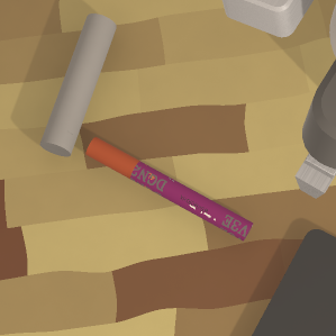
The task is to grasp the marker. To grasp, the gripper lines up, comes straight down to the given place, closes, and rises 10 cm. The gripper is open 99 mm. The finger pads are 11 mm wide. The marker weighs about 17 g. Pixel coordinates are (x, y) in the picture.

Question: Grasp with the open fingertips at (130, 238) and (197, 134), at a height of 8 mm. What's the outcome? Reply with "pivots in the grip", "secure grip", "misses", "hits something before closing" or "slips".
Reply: secure grip
